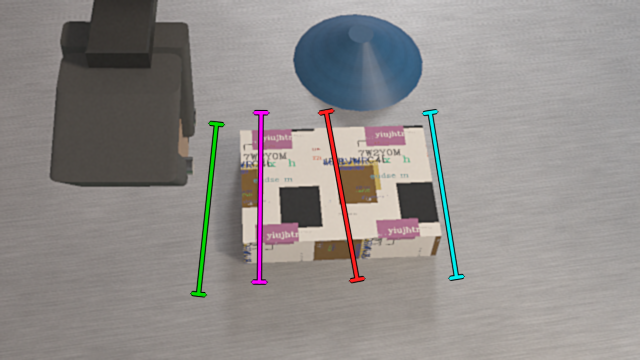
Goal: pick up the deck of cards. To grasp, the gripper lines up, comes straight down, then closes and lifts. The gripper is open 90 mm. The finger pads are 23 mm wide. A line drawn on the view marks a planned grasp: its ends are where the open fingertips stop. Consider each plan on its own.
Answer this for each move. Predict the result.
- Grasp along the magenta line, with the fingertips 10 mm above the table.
It's held firmly, and lifts cleanly.
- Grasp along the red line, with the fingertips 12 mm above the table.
It's held firmly, and lifts cleanly.
